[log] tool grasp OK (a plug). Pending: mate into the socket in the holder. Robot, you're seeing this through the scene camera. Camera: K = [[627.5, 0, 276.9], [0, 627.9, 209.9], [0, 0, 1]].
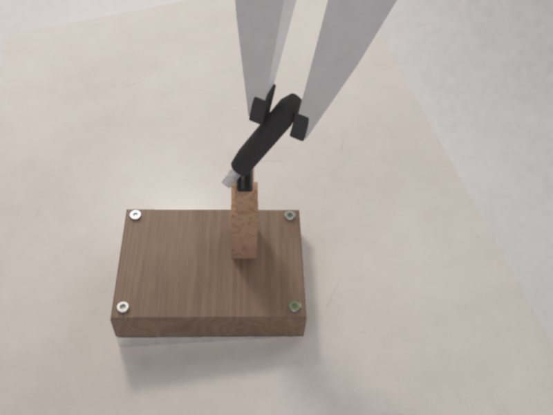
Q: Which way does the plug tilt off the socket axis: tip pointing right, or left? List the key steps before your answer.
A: Tip at (229, 177)
50 mm back along its center line: (289, 107)
If it were straight, that would be at (228, 91)
The difference has a component of 61.8 px right
At about 2.58 px/mm, that's 61.8 / 2.58 = 24.0 mm
Its rear end leans asin(24.0 / 50) = 29° that way, so its tip points left
Answer: Left
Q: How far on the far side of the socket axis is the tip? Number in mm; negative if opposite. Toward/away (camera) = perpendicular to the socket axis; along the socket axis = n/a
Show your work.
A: Tip at (229, 177), socket at (244, 179)
Gap along the axis ≈ 2.8 mm
Pushed straight in, it lands at (229, 181)
Its miss has a component of 2.2 px towards the camera
Scale that way ≈ 1.68 px/mm
Offset = 2.2 / 1.68 = 1.3 mm
Answer: -1.3
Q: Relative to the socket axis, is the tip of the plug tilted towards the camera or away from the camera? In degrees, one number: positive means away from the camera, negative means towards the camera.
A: 3
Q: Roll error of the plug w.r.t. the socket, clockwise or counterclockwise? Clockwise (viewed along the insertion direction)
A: Clockwise
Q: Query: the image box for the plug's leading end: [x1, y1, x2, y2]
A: [220, 166, 238, 189]
